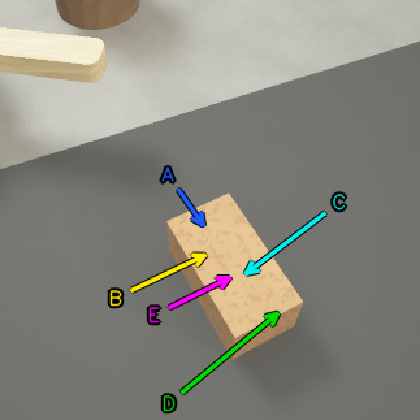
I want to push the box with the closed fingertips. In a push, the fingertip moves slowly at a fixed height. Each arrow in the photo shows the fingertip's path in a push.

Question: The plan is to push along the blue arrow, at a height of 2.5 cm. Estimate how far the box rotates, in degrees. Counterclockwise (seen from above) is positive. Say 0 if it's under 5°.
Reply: 0
